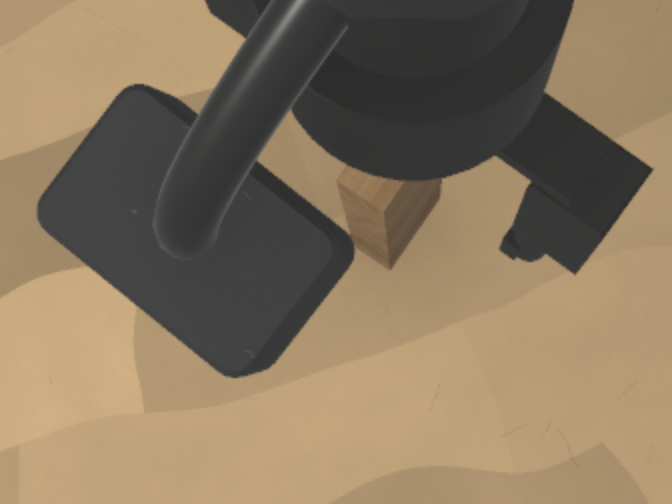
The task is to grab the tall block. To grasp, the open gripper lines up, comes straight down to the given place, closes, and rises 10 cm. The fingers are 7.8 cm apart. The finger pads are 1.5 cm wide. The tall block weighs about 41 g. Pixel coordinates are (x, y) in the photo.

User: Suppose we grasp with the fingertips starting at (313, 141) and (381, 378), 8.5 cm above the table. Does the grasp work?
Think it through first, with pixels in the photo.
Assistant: Way in: clear.
The fingers overlap it by 4.1 cm from their tips.
They only catch its edge, so the first finger pushes it aside.
Answer: No.
